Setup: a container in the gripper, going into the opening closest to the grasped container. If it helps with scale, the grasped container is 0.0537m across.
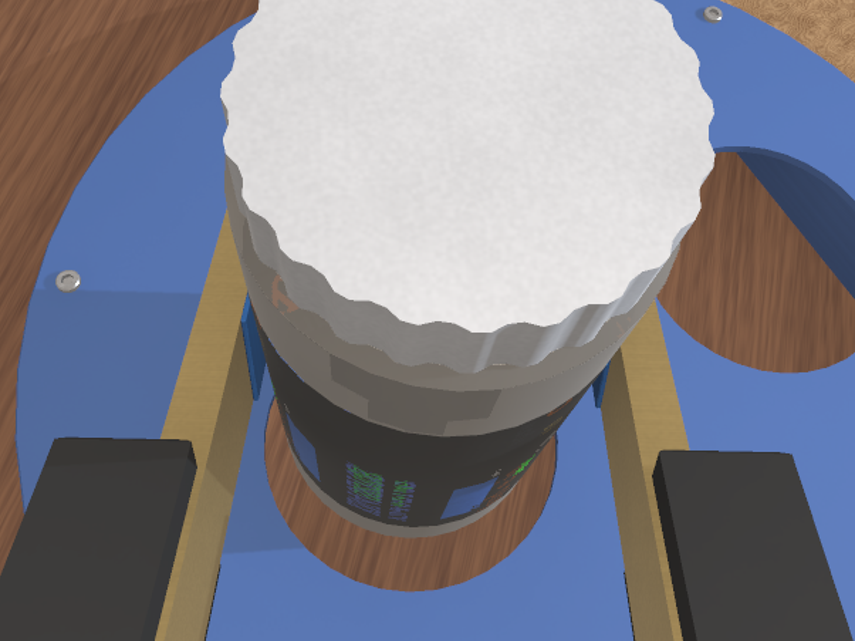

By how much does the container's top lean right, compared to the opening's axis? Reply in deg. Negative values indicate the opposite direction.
0

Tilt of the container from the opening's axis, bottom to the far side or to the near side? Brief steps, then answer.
If it were straight, the container would be seen about 18° from end-on
It's seen about 16° from end-on
Its top leans 18 - 16 = 2° to the near side, so its bottom points to the far side
Final answer: far side

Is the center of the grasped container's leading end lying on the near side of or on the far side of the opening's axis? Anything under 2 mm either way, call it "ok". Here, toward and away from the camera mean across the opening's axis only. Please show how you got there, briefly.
Bottom at [412, 408], opening at [412, 436]
Gap along the axis ≈ 3.1 mm
Pushed straight in, it lands at [411, 413]
Its miss has a component of 22.4 px to the far side
Scale that way ≈ 4.53 px/mm
Offset = 22.4 / 4.53 = 4.9 mm
Final answer: far side

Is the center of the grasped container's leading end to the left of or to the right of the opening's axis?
left
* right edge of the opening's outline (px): [557, 460]
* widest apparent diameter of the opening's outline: 293 px
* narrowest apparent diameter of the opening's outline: 287 px
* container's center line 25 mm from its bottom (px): [419, 372]
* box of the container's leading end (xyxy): [294, 300, 526, 528]
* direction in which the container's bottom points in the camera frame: [-0.09, 0.44, 0.89]
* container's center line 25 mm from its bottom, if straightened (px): [419, 366]
